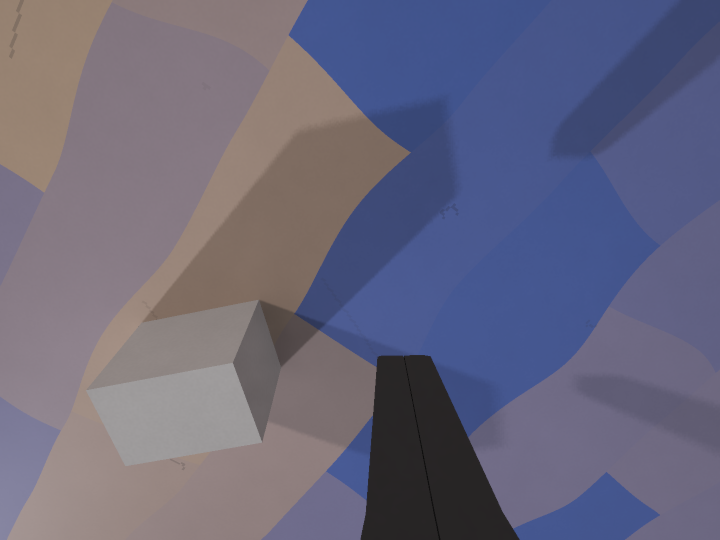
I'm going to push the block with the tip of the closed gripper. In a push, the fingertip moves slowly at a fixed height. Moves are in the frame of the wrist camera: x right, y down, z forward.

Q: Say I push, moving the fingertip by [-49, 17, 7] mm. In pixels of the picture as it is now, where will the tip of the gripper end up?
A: [207, 426]

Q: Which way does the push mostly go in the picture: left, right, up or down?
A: left

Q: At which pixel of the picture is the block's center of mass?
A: [196, 377]

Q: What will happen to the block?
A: It slides, and turns clockwise by about 25° (seen from above).

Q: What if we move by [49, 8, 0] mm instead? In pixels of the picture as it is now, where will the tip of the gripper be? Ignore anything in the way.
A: [607, 395]

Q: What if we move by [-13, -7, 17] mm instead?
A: [350, 326]
